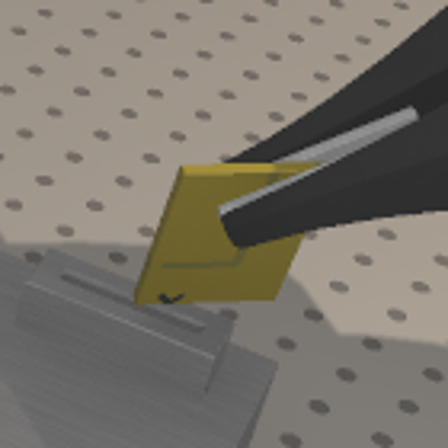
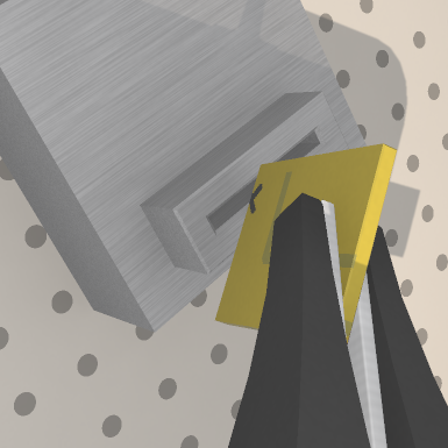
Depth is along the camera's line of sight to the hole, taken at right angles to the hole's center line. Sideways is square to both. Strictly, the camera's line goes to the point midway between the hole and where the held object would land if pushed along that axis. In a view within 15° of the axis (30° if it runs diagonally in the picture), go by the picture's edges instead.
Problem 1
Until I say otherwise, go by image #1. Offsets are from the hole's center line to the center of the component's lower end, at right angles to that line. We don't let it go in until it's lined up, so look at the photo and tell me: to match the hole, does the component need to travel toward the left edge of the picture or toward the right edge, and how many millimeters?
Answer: Toward the left edge, 11.3 mm

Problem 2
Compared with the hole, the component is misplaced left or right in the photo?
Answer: Right

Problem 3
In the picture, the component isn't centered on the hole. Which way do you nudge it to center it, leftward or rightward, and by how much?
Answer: Leftward, 11.3 mm

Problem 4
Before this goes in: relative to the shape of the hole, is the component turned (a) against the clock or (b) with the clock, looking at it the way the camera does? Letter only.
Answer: a

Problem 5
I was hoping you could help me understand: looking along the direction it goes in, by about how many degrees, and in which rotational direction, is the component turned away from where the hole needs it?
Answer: 36° counterclockwise

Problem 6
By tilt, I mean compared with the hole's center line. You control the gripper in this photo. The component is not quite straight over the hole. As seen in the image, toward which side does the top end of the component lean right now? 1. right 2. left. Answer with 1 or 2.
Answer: 1

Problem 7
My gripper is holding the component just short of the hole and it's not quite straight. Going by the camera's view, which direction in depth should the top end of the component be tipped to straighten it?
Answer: Away from the camera

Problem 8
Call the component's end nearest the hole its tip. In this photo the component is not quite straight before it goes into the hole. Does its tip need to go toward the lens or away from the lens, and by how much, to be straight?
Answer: Toward the lens, 11°
